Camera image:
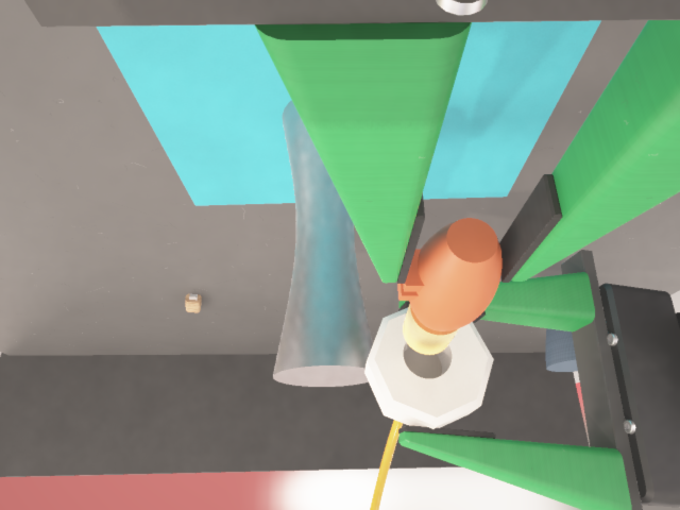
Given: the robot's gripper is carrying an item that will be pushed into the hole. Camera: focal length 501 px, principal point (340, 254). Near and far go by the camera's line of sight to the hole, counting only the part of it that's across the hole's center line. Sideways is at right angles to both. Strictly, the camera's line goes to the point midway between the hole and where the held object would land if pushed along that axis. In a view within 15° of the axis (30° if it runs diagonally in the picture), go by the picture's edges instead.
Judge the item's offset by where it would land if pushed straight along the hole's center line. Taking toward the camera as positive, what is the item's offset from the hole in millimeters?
-4.3 mm
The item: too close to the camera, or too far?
Too far
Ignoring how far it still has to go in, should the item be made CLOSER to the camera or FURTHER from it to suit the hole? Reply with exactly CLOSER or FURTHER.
CLOSER
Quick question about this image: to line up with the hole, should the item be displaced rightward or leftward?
It should be displaced rightward.
